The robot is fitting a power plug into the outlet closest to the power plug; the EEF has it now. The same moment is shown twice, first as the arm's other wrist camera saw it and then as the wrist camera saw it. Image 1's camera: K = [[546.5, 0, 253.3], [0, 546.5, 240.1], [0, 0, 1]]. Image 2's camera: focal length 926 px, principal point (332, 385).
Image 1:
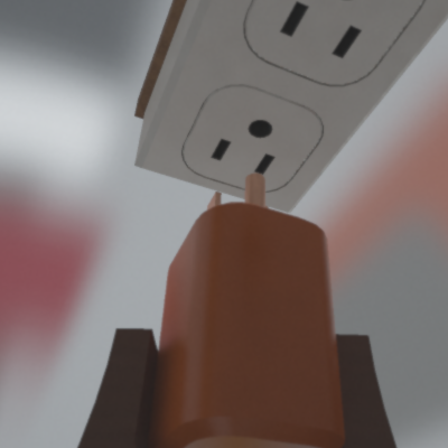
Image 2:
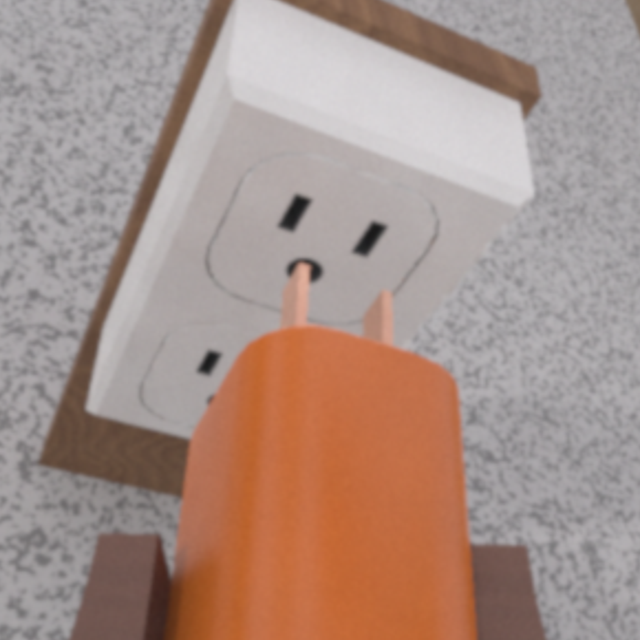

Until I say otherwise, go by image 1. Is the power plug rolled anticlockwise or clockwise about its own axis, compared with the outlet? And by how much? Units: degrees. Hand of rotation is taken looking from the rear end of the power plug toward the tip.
anticlockwise, 1°
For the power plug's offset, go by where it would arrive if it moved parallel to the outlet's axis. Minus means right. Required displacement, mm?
-1.0 mm
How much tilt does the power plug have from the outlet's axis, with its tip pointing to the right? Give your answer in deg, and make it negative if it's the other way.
0
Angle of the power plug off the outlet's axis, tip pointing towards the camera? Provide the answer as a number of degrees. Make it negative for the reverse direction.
0
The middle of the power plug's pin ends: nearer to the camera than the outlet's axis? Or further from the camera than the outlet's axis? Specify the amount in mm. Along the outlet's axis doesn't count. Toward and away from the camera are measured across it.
further, 2.1 mm
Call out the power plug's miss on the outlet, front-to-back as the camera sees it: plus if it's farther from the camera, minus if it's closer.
+2.1 mm
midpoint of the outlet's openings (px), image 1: (250, 144)
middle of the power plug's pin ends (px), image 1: (245, 193)
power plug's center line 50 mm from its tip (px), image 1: (241, 389)
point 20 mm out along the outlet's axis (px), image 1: (249, 203)
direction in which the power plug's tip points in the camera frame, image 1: [0.01, -0.81, 0.59]
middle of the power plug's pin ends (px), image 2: (323, 311)
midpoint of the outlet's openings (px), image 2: (319, 247)
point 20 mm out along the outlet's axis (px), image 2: (315, 346)
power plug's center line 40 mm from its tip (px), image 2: (313, 560)
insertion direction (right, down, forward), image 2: [0.02, -0.80, 0.59]
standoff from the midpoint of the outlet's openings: 15.0 mm
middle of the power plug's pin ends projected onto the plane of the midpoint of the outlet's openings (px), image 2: (325, 238)
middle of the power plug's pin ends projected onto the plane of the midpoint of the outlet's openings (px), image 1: (246, 150)
